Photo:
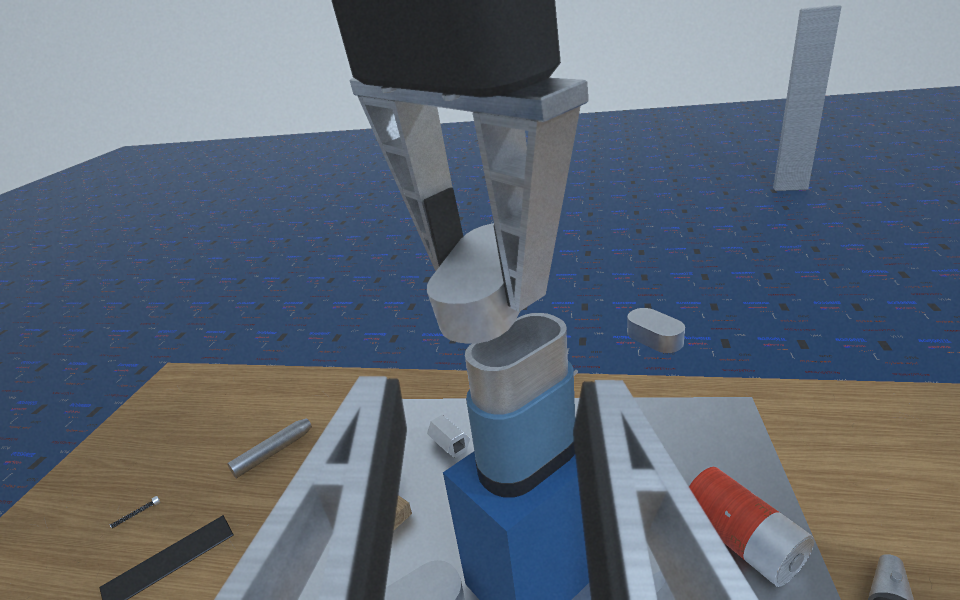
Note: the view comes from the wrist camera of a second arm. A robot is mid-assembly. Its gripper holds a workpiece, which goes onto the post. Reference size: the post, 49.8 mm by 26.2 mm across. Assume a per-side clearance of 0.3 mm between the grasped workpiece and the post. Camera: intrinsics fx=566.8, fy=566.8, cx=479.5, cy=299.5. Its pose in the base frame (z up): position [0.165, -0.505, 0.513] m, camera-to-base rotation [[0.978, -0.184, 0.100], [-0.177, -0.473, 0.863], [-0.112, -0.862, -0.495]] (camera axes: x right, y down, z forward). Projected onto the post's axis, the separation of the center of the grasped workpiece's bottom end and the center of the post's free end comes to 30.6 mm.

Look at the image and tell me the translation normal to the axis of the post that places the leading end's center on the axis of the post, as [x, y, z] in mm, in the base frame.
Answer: [10.9, 13.2, 0.0]

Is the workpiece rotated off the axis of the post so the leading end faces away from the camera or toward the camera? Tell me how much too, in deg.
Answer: 6° away

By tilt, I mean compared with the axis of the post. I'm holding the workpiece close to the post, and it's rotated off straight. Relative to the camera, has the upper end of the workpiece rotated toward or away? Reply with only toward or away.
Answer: toward

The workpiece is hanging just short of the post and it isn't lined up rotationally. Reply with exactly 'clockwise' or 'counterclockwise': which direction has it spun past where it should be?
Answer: counterclockwise

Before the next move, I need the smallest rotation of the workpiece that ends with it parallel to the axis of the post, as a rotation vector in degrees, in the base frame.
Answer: [-5, 7, 0]

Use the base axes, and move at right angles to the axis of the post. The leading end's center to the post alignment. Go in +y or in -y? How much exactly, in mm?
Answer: 13 mm +y

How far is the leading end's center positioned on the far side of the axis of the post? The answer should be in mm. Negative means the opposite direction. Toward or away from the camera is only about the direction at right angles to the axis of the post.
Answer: -15

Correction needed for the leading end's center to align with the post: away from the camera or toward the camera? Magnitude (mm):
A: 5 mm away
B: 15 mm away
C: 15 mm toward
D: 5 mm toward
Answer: B

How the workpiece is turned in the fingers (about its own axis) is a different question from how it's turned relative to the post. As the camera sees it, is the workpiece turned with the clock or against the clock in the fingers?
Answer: against

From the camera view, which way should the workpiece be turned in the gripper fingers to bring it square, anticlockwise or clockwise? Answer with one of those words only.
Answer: clockwise

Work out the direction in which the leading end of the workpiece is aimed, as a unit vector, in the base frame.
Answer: [0.13, 0.08, -0.99]

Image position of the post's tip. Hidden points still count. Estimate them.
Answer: [516, 339]

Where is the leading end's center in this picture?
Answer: [491, 298]

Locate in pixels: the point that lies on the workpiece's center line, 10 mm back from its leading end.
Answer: [485, 277]

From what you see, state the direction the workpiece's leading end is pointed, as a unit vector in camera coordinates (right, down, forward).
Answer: [0.22, 0.79, 0.57]

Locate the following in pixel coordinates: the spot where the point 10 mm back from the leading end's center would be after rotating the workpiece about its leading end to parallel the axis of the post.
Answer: [488, 275]

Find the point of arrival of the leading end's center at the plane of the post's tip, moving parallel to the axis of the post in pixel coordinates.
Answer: [498, 361]

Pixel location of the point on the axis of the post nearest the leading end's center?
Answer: [510, 278]
